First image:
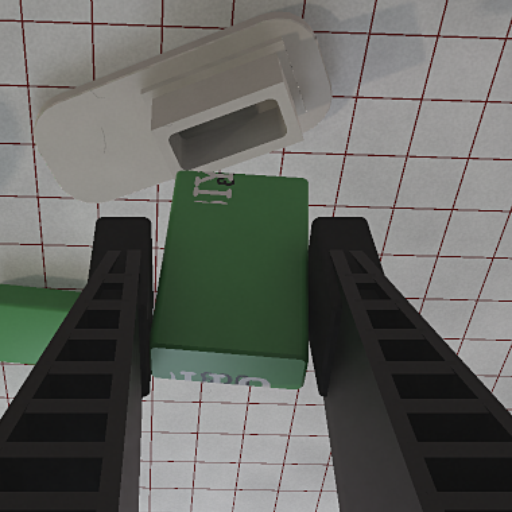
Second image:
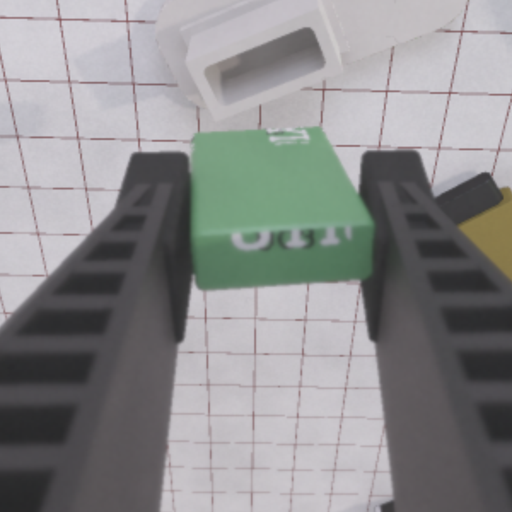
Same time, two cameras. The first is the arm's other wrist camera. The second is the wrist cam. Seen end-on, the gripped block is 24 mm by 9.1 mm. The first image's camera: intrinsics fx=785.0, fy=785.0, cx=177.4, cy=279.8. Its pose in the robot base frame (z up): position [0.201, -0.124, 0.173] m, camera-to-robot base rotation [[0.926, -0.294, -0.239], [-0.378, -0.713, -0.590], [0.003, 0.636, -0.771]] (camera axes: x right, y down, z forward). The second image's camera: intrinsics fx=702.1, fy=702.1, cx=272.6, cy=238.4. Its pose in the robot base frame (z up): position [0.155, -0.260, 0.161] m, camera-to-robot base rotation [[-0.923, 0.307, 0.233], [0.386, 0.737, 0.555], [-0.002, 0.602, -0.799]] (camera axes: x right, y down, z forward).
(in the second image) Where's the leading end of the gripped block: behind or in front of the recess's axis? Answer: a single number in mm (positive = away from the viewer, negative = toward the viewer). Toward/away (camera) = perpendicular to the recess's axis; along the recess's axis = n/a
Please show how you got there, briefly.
The second image: tip at (258, 152), recess at (264, 67)
The first image: tip at (241, 190), recess at (227, 135)
Let g be the gap along the axis, d the offset away from the second image's camera, and s the offset to the right in the second image
s ≈ -0.7 mm
In the second image it looks 15.0 mm out along the axis: 0.4 g + 0.92 d + 0.01 s = 15.0
In the first image it looks 10.2 mm out along the axis: 0.49 g - 0.86 d - 0.16 s = 10.2
Solving: g = 27.9 mm, d = 4.2 mm
=> 4.2
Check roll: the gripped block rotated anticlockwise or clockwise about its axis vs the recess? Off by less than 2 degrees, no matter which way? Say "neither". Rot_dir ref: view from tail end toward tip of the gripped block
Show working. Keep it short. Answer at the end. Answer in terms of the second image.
Across its tip, its midline runs from (194, 156) to (321, 149)
Matched to the recess, that would run from (200, 178) to (316, 126)
So it's rolled about 22° clockwise
=> Clockwise
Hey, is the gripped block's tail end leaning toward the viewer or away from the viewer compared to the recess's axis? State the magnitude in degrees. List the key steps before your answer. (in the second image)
Tip at (258, 152)
30 mm back along its center line: (276, 224)
If it were straight, that would be at (254, 255)
The difference has a component of 28.6 px toward the viewer
At about 5.49 px/mm, that's 28.6 / 5.49 = 5.2 mm
Its tail end leans asin(5.2 / 30) = 10° that way, so its tip points away from the viewer
=> 10 degrees toward
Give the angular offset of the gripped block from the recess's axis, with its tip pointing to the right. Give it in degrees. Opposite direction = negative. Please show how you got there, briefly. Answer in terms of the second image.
Tip at (258, 152)
30 mm back along its center line: (276, 224)
If it were straight, that would be at (254, 255)
The difference has a component of 21.1 px to the right
At about 6.88 px/mm, that's 21.1 / 6.88 = 3.1 mm
Its tail end leans asin(3.1 / 30) = 6° that way, so its tip points to the left
=> -6
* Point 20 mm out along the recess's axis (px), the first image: (232, 186)
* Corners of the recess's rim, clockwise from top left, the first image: (166, 136), (275, 96), (289, 134), (183, 172)
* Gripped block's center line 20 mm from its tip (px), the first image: (234, 271)
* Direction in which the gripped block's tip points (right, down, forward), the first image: [0.11, -0.75, 0.65]
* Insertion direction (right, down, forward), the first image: [0.00, -0.64, 0.77]
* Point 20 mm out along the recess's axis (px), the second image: (263, 111)
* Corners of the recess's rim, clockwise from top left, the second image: (201, 68), (311, 24), (328, 66), (220, 108)
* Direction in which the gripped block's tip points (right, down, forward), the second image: [-0.11, -0.45, 0.88]
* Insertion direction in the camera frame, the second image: [0.00, -0.60, 0.80]
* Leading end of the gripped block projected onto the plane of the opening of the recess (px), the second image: (260, 86)
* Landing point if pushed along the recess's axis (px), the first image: (232, 118)
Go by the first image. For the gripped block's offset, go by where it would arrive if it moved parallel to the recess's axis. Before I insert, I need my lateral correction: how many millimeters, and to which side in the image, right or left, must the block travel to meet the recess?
1.4 mm, left
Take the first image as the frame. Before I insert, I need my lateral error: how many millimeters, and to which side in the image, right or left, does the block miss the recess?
1.4 mm, right
